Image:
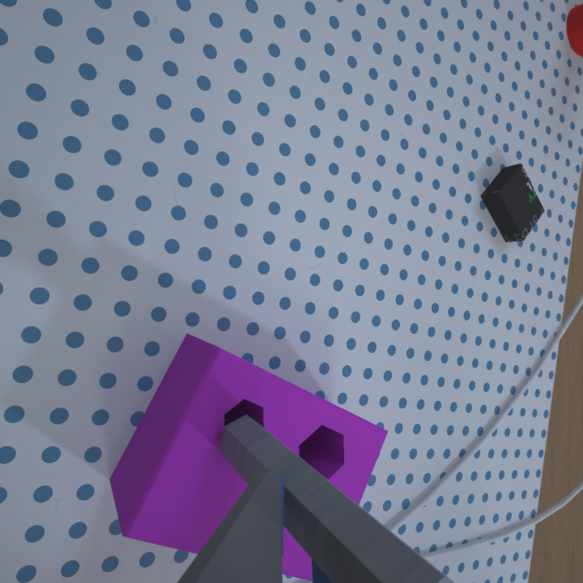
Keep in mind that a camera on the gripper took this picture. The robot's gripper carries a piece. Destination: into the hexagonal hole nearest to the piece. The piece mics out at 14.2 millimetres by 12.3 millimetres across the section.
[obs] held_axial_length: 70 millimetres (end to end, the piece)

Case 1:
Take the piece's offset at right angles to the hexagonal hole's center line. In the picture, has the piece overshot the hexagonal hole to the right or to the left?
It has overshot to the left.
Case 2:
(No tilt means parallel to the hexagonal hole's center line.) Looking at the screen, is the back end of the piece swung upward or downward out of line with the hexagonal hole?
downward
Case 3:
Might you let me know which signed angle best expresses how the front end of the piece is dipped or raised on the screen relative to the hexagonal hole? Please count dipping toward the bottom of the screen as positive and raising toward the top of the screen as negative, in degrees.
-2.9°
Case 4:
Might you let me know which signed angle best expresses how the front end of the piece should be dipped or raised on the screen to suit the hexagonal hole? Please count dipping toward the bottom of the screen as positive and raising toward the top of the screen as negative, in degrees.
+2.9°
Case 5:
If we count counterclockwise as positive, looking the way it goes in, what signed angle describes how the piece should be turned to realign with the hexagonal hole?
11.7°
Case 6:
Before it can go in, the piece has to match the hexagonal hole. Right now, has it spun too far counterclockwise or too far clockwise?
clockwise
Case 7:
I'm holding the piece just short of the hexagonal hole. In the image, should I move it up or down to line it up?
up
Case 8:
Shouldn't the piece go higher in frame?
Yes
